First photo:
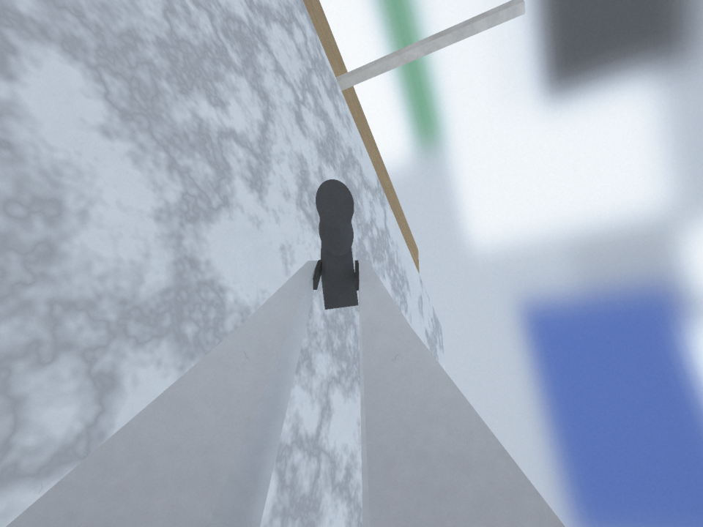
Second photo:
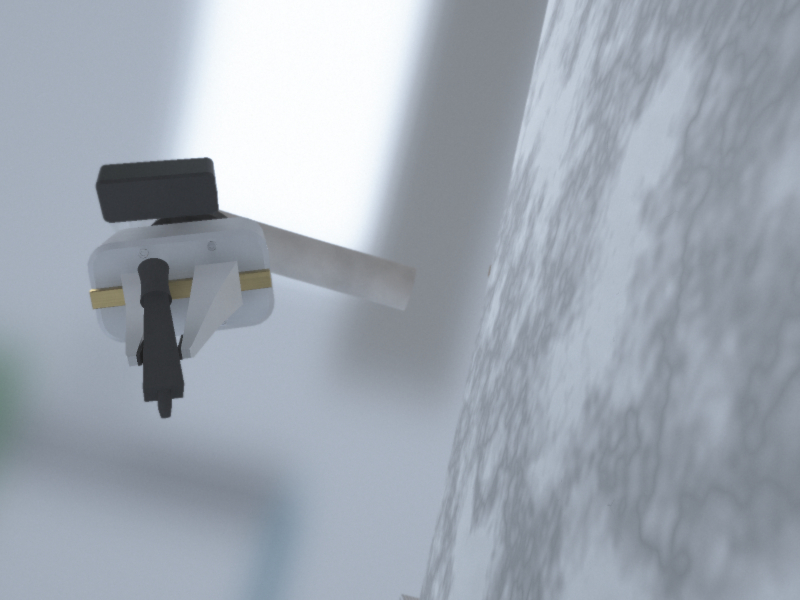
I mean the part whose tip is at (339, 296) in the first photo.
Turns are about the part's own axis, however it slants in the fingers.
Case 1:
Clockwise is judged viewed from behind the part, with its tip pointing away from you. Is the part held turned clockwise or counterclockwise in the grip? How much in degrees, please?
9.4° counterclockwise
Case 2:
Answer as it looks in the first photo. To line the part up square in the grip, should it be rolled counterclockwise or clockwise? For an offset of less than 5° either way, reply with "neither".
Clockwise
